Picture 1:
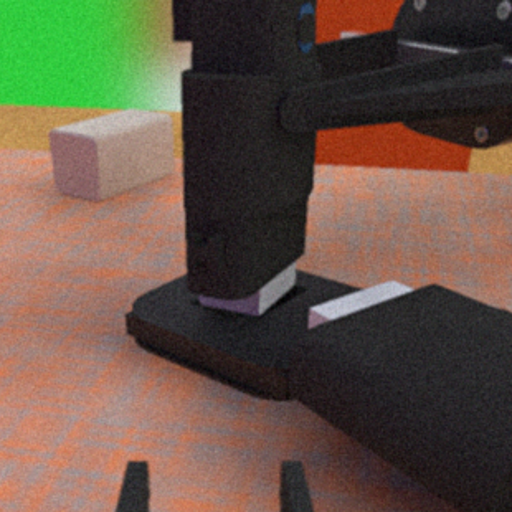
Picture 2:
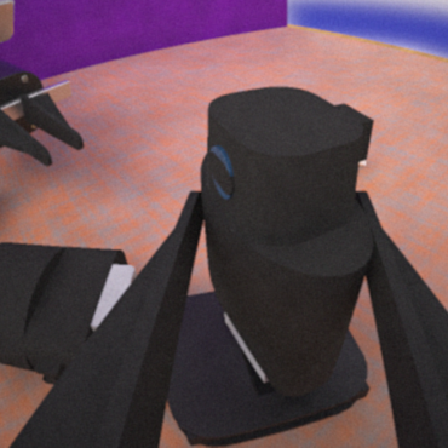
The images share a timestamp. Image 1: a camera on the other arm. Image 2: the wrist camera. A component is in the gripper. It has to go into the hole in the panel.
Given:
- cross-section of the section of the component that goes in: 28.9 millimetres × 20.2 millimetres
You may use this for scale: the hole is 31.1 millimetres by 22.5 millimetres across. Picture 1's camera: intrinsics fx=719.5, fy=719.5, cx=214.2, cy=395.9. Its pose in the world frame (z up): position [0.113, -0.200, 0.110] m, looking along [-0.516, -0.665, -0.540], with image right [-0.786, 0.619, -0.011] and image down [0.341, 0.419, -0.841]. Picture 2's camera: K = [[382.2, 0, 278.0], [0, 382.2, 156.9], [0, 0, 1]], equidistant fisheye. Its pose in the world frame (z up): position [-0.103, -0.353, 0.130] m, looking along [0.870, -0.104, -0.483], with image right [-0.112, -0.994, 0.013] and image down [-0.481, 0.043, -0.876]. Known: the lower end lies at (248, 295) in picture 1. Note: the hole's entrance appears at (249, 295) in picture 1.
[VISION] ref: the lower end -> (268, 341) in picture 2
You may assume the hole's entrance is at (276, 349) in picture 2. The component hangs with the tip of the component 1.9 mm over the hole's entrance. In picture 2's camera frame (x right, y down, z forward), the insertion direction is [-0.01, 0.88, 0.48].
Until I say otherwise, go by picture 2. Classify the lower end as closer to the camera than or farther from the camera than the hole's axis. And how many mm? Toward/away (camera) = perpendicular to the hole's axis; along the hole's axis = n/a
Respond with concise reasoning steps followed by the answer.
Picture 2: lower end at (268, 341), hole at (276, 349)
Picture 1: lower end at (248, 295), hole at (249, 295)
Let g be the gap along the axis, d the offset away from picture 2's camera, and s the offset to the right in picture 2
s ≈ -2.8 mm
In picture 2 it looks 2.9 mm out along the axis: 0.54 g + 0.84 d + 0.02 s = 2.9
In picture 1 it looks 0.2 mm out along the axis: 0.91 g - 0.24 d + 0.34 s = 0.2
Solving: g = 1.9 mm, d = 2.3 mm
So: Farther, 2.3 mm

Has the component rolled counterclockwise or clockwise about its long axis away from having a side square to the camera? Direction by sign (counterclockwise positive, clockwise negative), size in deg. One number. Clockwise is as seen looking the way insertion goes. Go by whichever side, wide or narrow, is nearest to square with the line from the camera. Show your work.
Across its lower end, its midline runs from (244, 351) to (291, 330)
Square to the camera, that would run from (241, 339) to (295, 342)
So it's rolled about 33° counterclockwise
So: 33

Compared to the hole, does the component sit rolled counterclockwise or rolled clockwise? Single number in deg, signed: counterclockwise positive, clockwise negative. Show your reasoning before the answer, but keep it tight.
Across its lower end, its midline runs from (244, 351) to (291, 330)
Matched to the hole, that would run from (242, 347) to (294, 335)
So it's rolled about 13° counterclockwise
So: 13

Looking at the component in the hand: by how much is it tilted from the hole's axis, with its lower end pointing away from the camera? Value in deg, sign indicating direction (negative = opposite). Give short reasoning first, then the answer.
If it were straight, the component would be seen about 34° from end-on
It's seen about 32° from end-on
Its tail end leans 34 - 32 = 2° closer to the camera, so its lower end points farther from the camera
So: 2

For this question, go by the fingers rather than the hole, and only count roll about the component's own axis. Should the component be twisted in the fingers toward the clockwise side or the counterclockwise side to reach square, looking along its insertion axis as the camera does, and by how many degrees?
the clockwise side, 31 degrees

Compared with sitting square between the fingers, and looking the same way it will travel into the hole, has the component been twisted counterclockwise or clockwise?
counterclockwise

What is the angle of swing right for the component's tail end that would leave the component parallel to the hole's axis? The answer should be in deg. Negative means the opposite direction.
-2
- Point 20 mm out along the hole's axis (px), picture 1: (250, 236)
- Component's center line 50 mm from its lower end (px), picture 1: (252, 131)
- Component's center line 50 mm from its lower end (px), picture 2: (275, 242)
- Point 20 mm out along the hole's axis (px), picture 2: (277, 316)
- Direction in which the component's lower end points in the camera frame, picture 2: [-0.05, 0.86, 0.51]
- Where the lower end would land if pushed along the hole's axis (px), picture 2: (268, 344)
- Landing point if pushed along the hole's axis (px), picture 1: (248, 300)
